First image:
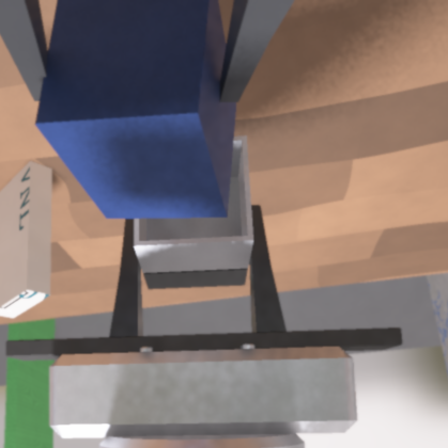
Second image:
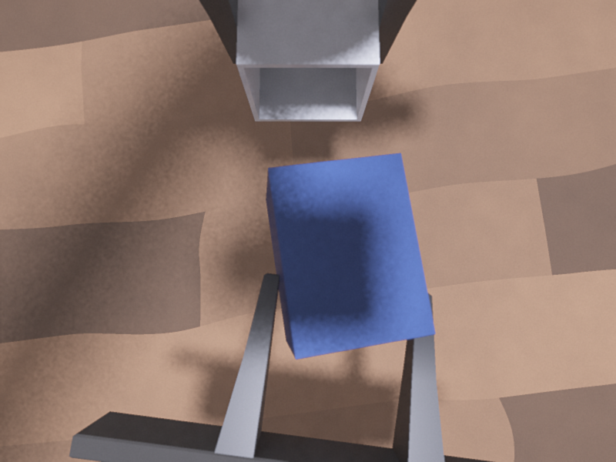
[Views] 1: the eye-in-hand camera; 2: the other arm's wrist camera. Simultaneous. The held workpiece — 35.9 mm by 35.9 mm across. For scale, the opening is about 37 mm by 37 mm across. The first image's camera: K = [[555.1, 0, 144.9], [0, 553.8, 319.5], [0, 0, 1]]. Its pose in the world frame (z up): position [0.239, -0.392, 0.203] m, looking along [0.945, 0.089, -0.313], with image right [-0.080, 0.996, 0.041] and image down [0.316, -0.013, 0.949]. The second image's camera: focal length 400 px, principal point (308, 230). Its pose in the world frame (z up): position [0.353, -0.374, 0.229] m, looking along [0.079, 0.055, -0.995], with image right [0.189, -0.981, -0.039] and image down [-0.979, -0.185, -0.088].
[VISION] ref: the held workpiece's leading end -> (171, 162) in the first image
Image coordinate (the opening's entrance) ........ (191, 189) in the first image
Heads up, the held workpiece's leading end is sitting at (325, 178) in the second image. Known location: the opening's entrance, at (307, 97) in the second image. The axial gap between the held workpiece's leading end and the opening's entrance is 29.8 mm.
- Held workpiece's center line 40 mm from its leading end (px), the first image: (133, 71)
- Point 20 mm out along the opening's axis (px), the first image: (189, 158)
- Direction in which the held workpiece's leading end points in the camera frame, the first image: [0.26, 0.26, 0.93]
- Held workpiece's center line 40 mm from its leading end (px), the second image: (346, 310)
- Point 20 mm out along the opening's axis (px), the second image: (307, 155)
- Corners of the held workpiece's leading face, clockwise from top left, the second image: (267, 167), (401, 152), (366, 186), (265, 199)
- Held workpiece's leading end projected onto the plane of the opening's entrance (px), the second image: (324, 86)
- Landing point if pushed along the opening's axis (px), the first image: (176, 208)
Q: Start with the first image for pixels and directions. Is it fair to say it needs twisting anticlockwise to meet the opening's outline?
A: Yes
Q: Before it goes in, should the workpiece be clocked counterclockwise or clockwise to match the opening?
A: counterclockwise
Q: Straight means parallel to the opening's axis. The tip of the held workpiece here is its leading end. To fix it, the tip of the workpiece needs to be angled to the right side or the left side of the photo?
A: It needs to be angled to the left side.
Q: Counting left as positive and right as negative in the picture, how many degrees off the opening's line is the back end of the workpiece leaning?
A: 8.7°
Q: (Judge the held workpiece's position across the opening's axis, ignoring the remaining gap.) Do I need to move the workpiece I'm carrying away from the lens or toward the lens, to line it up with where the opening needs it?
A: I need to move it away from the lens.
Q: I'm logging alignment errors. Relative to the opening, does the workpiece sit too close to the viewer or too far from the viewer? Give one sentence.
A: It sits too close to the viewer.
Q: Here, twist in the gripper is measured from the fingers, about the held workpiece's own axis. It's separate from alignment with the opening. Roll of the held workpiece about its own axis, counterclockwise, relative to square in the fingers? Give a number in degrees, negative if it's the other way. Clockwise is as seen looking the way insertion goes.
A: -6.9
